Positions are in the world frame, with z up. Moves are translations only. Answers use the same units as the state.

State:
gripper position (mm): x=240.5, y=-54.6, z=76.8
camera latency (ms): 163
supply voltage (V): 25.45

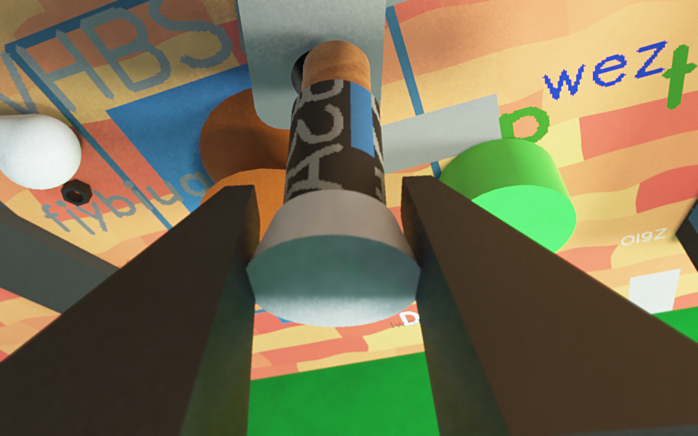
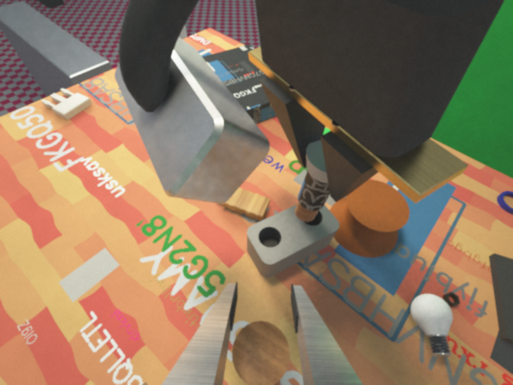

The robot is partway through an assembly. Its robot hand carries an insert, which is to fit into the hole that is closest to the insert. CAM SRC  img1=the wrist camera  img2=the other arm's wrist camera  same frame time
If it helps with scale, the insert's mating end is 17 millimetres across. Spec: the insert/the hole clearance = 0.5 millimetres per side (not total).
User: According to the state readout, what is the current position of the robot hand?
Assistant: x=240.5, y=-54.6, z=76.8
